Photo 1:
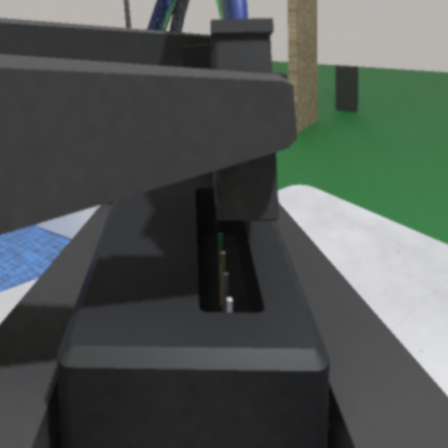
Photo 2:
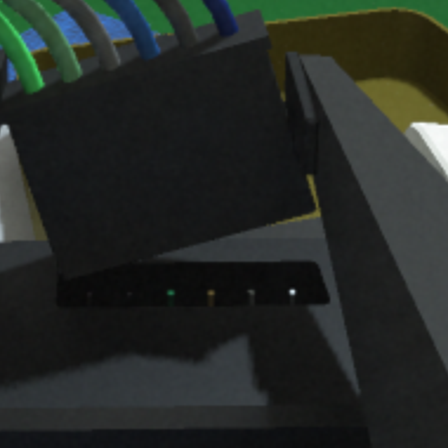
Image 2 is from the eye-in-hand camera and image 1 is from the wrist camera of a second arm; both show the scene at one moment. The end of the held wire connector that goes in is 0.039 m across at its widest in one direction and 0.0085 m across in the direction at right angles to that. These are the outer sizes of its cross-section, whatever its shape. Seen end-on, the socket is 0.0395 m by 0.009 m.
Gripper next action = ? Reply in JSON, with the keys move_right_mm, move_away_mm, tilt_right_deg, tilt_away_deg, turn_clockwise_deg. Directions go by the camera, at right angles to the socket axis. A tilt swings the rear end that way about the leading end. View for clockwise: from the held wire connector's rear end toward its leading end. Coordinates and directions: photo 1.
{"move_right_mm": -3.0, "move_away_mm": -0.6, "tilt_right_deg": 2, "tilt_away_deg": -17, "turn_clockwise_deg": -2}
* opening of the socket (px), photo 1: [221, 235]
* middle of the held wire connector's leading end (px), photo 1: [238, 199]
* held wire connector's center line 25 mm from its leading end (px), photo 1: [234, 61]
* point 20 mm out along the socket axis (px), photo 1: [221, 126]
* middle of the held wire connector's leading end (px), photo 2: [187, 228]
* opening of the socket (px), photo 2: [190, 283]
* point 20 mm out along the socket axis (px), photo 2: [191, 155]
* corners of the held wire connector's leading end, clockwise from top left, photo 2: [66, 242], [307, 176], [318, 213], [61, 282]
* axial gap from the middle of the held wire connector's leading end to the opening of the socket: 6.5 mm
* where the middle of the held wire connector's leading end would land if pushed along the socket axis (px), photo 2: [186, 268]
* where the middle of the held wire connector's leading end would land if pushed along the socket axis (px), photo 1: [238, 234]
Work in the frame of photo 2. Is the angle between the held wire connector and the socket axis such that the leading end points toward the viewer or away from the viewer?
away
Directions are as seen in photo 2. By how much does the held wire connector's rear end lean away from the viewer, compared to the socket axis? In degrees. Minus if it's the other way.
-2
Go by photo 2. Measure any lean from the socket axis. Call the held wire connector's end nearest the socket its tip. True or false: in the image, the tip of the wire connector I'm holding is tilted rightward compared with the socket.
True
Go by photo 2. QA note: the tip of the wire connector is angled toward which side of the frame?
Right
